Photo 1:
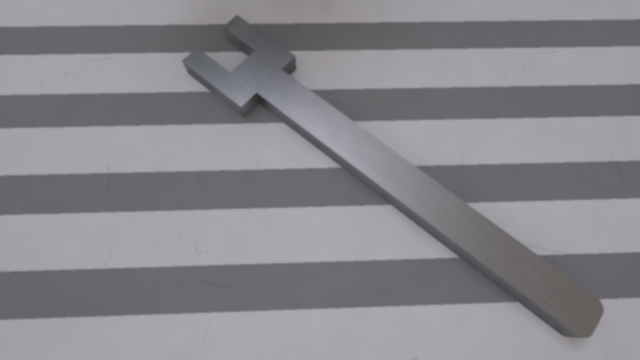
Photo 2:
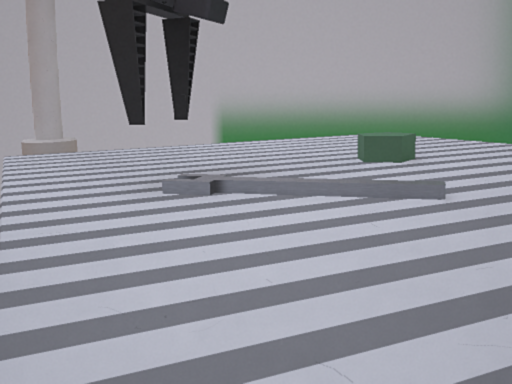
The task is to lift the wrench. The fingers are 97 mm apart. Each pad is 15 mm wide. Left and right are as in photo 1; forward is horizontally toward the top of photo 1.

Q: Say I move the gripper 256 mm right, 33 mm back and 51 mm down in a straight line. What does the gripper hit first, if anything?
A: The pentagonal block
